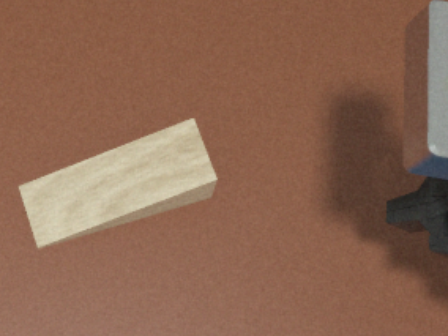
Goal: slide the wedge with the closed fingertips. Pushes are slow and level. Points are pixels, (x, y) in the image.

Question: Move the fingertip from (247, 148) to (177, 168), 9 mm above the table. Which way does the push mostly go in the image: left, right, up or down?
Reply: left

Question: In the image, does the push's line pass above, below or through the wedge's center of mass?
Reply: Through it

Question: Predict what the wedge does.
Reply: It slides along with almost no turn.
